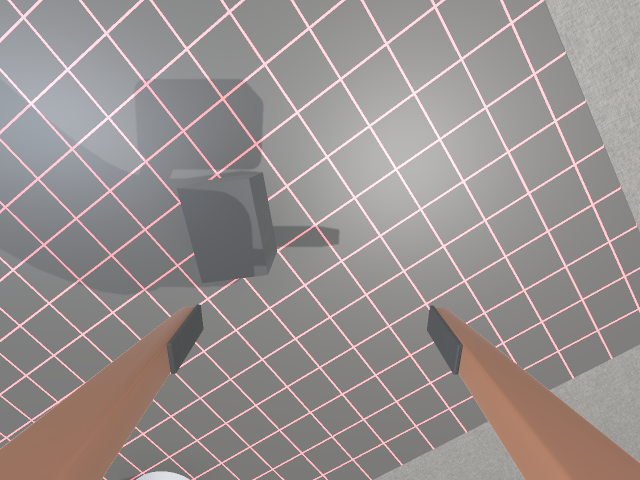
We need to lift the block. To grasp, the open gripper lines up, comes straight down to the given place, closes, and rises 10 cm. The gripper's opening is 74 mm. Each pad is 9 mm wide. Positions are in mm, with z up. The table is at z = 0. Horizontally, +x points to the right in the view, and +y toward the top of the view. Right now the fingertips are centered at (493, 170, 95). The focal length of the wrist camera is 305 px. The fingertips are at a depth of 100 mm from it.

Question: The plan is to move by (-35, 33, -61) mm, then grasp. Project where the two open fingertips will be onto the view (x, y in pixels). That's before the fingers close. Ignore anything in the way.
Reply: (168, 190) and (320, 192)

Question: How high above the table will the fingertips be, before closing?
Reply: 35 mm

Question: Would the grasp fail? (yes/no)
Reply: no
